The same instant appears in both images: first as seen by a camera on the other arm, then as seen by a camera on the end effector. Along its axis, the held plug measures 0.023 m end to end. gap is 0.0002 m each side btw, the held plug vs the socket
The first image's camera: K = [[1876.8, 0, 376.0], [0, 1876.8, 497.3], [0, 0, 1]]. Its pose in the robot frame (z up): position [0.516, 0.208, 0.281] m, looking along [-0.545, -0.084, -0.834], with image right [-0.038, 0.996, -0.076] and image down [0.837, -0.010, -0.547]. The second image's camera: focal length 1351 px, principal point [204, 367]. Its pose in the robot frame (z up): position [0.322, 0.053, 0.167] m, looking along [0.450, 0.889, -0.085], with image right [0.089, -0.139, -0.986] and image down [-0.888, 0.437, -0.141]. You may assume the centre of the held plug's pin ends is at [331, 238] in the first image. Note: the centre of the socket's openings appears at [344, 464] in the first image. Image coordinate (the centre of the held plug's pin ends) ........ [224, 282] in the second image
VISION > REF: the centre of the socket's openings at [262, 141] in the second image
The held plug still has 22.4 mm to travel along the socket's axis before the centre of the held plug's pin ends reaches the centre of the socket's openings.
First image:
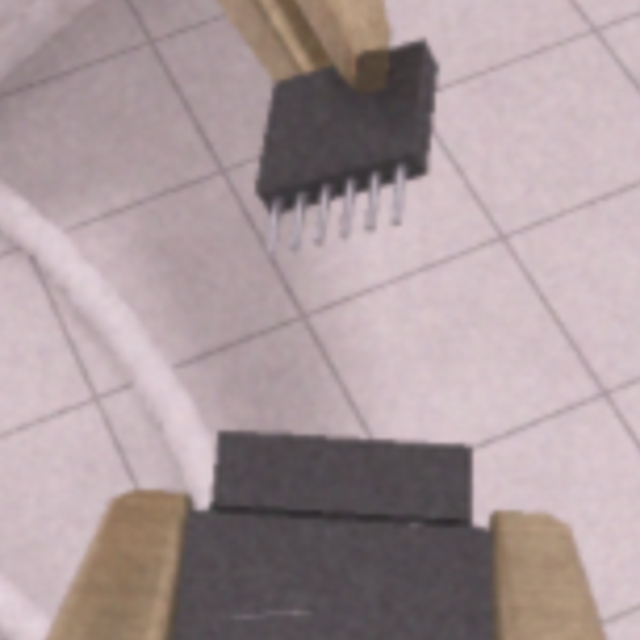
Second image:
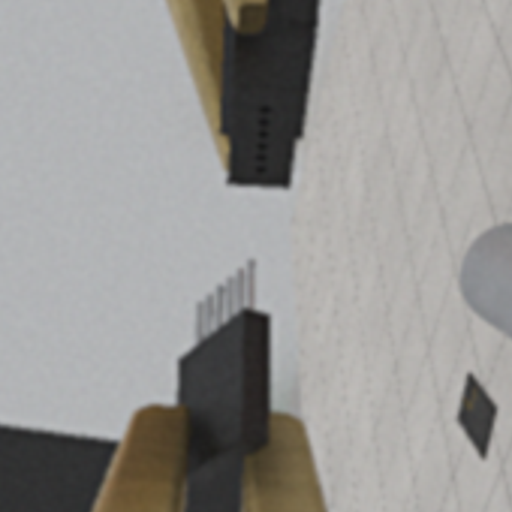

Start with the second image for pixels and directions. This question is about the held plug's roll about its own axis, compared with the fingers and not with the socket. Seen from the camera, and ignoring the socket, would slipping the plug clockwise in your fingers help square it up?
No
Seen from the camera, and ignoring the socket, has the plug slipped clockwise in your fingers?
Yes
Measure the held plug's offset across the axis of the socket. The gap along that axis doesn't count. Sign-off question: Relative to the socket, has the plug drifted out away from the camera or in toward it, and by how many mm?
In toward the camera, 2.4 mm
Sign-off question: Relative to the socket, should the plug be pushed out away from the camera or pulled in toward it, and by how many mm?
Out away from the camera, 2.4 mm
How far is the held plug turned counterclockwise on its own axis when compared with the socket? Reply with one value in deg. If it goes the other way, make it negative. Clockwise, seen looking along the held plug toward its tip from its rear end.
-26.8
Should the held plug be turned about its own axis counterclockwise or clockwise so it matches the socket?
counterclockwise
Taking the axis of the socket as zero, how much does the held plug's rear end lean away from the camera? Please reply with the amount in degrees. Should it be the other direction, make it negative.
2.9
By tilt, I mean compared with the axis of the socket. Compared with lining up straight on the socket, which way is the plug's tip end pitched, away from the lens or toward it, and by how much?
Toward the lens, 2.9°
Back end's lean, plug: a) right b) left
a
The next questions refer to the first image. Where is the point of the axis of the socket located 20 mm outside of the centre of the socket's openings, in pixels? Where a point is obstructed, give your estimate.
[354, 287]
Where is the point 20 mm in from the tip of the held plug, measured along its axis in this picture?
[353, 91]
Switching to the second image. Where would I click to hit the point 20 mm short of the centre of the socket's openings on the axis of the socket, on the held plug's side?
[255, 276]
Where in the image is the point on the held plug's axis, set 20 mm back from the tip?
[220, 440]
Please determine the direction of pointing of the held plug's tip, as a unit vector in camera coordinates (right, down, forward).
[0.03, -0.92, 0.40]
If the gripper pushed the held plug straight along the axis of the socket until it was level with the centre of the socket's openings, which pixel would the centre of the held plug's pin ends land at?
[234, 128]
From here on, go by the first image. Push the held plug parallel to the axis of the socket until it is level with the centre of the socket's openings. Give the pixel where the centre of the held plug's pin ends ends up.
[317, 437]
